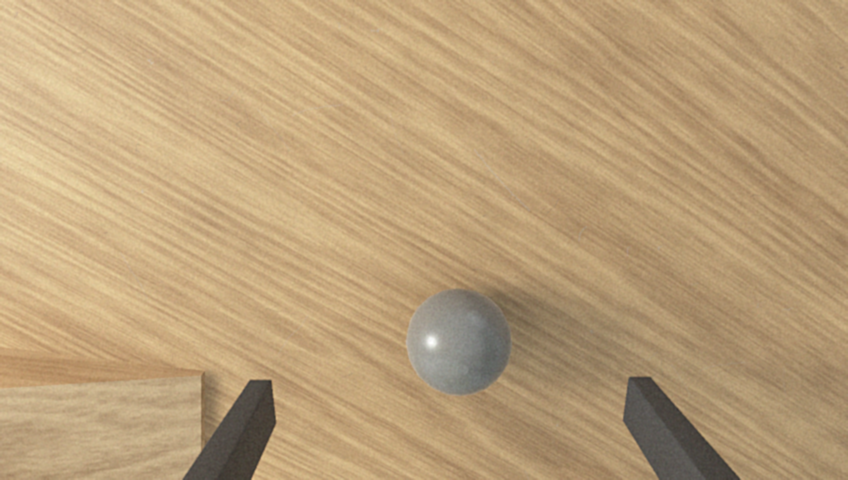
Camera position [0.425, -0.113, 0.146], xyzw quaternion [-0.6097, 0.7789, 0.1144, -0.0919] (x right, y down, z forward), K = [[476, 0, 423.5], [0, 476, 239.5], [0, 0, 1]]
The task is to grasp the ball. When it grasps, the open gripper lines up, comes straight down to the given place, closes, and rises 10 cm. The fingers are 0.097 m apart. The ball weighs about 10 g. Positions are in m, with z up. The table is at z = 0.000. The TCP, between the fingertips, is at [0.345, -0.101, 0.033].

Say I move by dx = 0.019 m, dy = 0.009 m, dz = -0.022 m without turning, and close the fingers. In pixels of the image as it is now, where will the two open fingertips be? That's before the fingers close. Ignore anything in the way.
[247, 314] and [560, 312]

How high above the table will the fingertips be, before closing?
0.012 m

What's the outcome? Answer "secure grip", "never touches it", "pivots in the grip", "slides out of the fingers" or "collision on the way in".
secure grip

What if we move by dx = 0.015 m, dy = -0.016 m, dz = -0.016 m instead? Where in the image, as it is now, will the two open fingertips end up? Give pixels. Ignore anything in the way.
[325, 315] and [651, 313]

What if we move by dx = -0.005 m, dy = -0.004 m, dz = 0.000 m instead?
[294, 414] and [642, 411]

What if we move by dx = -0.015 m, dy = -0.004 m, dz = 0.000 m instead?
[303, 442] and [644, 439]

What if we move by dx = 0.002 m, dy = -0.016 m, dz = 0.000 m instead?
[327, 382] and [683, 379]

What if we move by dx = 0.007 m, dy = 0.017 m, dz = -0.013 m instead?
[225, 369] and [548, 367]
